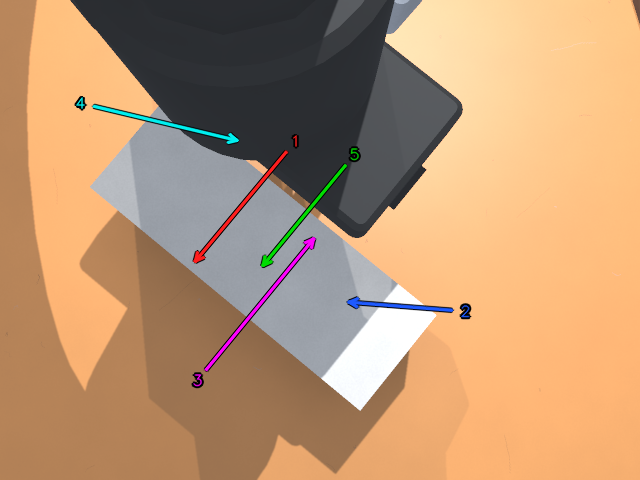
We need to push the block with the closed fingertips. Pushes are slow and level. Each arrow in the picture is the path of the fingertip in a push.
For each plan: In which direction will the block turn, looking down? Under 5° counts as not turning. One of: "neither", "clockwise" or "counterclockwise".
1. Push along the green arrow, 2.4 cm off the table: neither
